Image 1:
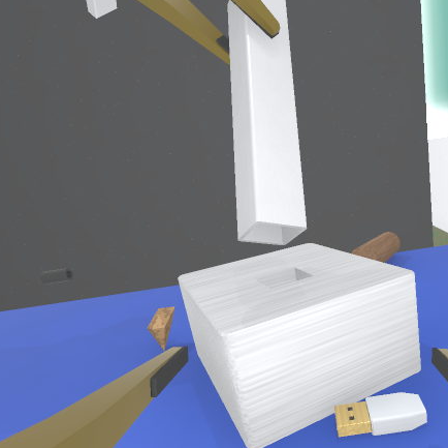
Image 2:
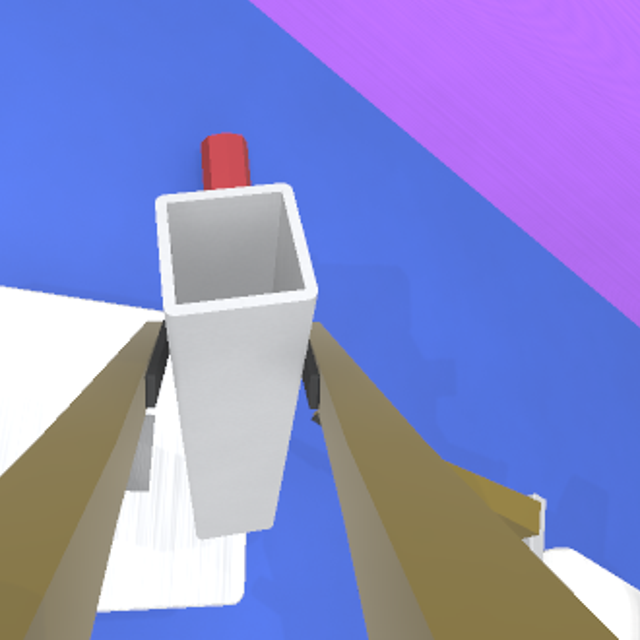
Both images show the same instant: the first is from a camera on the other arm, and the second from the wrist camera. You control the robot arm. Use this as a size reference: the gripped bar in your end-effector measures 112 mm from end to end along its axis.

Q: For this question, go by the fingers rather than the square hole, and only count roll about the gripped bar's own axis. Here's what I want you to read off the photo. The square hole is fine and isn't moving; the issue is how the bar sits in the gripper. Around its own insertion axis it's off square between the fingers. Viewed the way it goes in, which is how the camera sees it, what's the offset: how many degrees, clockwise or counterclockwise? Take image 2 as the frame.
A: 8 degrees counterclockwise
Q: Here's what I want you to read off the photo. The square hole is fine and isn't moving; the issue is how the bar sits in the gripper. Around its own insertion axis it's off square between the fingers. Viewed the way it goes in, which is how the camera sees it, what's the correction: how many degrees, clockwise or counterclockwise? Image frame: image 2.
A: 8 degrees clockwise
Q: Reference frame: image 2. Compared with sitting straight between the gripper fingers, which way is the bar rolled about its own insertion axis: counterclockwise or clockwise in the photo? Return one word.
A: counterclockwise
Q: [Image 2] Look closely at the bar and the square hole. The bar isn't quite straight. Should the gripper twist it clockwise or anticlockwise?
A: clockwise
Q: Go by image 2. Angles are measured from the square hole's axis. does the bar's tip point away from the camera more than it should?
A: yes
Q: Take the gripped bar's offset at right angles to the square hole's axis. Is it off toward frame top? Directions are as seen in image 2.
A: No
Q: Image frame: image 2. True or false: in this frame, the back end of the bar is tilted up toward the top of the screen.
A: True
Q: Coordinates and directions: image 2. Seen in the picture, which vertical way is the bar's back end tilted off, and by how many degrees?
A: Up, 18°
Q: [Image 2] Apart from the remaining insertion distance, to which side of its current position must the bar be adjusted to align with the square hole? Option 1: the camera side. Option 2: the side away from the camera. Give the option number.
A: 1
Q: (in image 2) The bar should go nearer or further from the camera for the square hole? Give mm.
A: Nearer, 23.0 mm.
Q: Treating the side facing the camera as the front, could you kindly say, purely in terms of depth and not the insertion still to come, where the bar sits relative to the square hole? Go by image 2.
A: Behind it
